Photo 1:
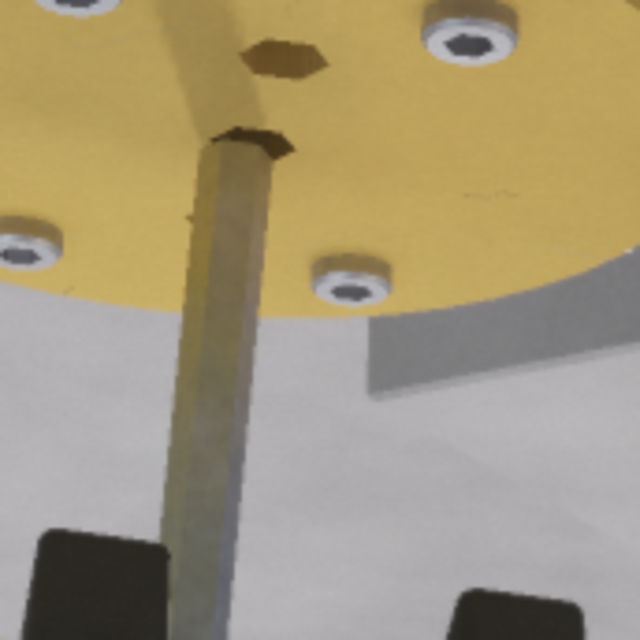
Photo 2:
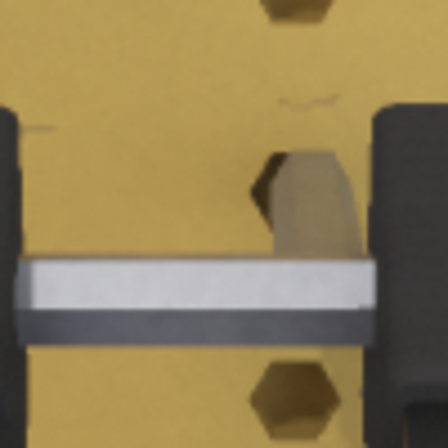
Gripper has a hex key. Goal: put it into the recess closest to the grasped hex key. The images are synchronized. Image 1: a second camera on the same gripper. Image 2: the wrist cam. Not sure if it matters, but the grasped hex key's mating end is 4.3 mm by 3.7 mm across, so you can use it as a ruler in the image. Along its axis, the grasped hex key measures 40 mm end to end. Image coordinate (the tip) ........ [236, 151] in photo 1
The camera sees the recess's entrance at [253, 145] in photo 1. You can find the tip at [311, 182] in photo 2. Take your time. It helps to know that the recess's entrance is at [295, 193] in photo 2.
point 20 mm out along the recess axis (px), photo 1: [234, 476]
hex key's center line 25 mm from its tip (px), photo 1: [195, 566]
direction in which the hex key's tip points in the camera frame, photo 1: [0.06, -0.94, 0.34]
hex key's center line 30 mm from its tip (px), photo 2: [320, 271]
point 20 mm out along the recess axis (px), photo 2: [284, 250]
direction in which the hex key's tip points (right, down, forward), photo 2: [-0.06, -0.08, 1.00]
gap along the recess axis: 0.2 mm
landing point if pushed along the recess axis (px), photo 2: [311, 182]
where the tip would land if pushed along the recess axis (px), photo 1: [237, 147]

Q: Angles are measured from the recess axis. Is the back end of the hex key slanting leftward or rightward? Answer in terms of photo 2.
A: It slants rightward.

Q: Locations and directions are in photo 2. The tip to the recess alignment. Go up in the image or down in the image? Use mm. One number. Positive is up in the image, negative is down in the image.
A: -0.6

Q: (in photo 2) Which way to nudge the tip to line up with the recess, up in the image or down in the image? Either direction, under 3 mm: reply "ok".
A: ok

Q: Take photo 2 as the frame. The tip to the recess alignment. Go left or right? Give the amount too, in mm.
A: left, 0.8 mm

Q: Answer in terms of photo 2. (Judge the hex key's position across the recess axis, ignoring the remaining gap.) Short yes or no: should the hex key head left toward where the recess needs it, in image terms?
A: Yes
